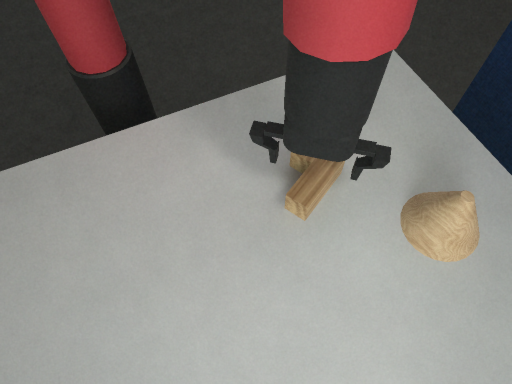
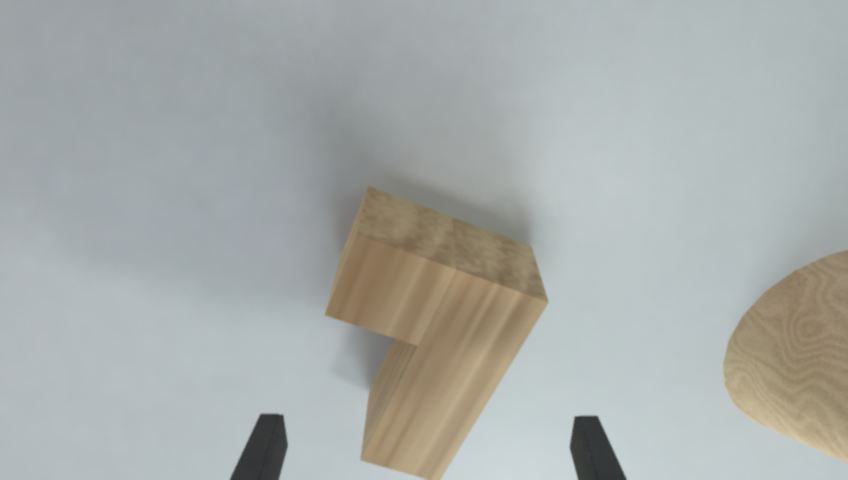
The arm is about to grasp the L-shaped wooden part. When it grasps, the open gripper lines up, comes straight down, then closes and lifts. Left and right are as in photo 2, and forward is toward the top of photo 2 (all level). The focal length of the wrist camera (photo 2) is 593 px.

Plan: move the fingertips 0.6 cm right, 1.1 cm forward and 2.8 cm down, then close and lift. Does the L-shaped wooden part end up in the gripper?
Yes.

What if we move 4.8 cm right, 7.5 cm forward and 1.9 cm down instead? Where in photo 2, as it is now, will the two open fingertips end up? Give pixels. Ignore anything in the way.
(471, 138) and (797, 138)

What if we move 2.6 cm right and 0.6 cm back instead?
(384, 445) and (666, 447)

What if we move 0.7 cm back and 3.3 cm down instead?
(310, 367) and (547, 369)

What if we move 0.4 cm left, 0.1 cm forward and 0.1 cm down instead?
(269, 422) and (554, 424)
